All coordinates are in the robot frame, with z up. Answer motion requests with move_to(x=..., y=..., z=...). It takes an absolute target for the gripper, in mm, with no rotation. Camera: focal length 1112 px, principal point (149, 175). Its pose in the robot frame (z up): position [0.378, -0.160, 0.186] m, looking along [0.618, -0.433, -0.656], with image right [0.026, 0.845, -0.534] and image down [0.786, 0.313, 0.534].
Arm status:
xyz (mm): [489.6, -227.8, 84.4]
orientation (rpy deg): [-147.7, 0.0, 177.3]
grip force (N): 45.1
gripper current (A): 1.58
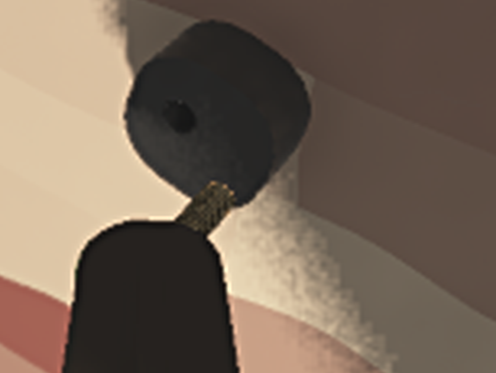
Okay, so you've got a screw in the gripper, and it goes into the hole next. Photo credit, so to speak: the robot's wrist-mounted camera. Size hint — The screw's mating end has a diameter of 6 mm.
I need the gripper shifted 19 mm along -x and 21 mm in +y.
move_to(x=470.6, y=-206.8, z=84.4)
